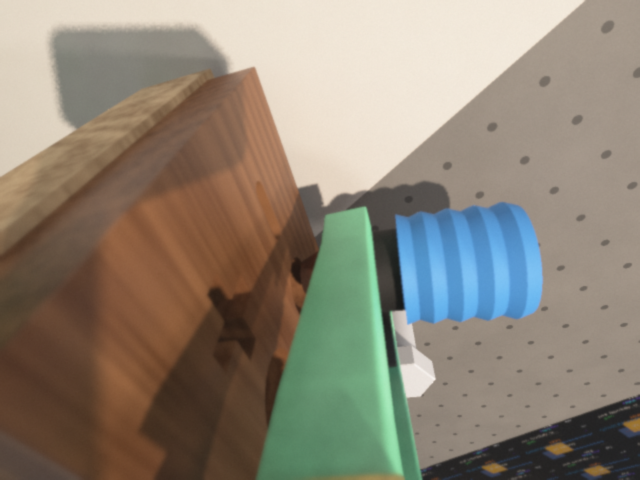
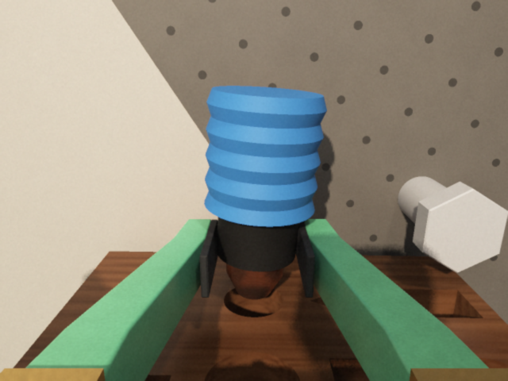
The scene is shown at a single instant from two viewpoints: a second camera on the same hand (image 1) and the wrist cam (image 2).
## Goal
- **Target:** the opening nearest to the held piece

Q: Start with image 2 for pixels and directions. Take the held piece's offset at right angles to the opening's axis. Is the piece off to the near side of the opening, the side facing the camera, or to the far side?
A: far
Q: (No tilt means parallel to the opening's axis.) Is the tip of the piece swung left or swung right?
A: It's swung left.
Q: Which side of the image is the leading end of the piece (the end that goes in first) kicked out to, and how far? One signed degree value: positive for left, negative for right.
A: 3°
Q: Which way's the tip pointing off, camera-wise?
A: Away from the camera.
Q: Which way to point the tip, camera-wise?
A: Toward the camera.
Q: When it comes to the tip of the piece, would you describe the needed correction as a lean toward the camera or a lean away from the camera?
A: Toward
